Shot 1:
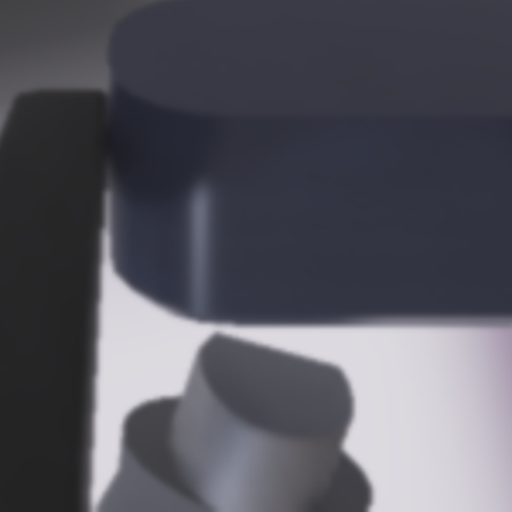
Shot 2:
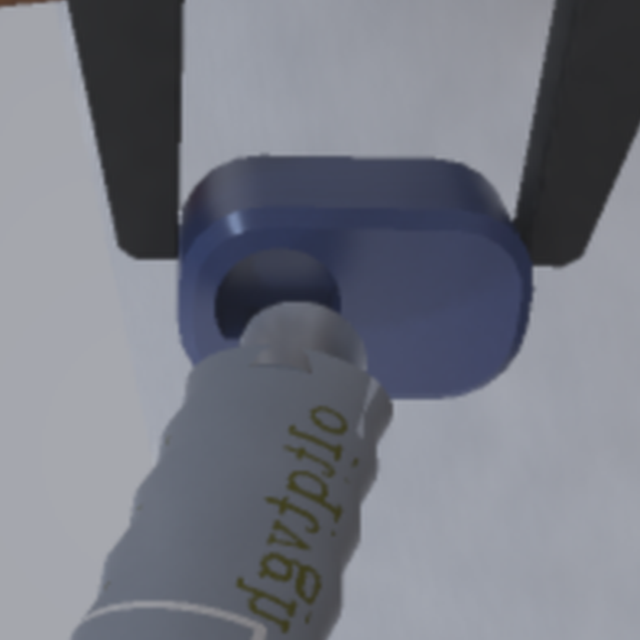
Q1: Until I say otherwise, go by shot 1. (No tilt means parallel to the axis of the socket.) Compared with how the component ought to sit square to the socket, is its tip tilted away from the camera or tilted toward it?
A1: Toward it

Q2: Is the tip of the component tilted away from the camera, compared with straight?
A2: No

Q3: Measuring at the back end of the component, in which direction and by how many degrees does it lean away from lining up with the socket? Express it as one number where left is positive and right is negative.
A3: +15°

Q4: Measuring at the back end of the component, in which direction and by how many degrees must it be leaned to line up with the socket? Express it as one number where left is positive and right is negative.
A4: -15°

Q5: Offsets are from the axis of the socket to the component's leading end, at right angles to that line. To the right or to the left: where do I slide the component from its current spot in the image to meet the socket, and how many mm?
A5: To the left, 2.0 mm
